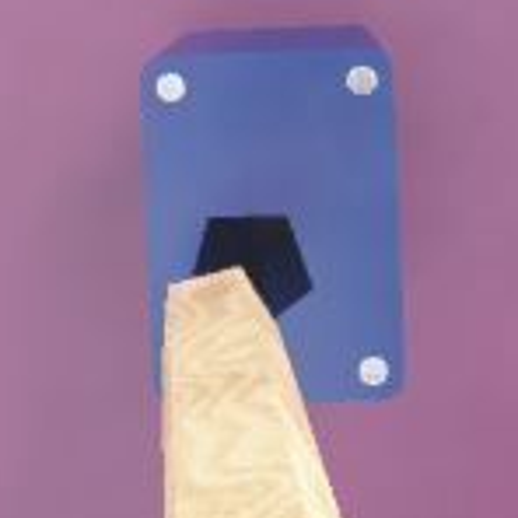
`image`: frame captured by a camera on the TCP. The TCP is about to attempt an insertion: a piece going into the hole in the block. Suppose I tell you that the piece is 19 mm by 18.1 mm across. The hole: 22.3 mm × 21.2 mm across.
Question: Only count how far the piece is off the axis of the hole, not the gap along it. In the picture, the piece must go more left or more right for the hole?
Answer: More right

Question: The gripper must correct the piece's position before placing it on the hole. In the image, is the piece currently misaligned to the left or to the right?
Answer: To the left

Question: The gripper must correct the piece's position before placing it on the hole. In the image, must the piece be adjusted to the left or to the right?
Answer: To the right

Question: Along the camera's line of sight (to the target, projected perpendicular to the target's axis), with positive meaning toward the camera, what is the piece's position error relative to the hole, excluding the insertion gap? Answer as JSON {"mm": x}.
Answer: {"mm": -4.9}

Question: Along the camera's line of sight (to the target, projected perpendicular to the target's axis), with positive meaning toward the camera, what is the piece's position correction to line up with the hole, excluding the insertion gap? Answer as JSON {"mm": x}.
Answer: {"mm": 4.9}

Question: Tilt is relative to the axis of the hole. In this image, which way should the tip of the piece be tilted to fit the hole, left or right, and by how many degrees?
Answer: Right, 6 degrees

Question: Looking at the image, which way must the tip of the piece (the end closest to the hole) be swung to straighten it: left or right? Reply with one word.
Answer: right

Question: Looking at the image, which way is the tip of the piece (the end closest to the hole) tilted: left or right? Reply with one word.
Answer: left

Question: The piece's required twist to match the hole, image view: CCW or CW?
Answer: CW

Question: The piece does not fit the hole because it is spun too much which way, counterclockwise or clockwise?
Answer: counterclockwise

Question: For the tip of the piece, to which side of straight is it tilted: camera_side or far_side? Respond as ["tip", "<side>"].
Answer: ["tip", "far_side"]

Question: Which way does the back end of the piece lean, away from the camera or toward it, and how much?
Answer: Toward the camera, 3 degrees.
